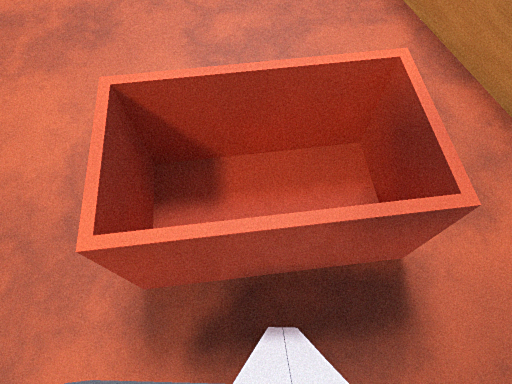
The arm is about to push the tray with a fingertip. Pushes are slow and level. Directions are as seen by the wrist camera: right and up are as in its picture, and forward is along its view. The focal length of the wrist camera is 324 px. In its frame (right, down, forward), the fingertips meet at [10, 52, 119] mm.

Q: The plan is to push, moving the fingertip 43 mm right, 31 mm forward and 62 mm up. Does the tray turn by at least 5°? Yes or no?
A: Yes
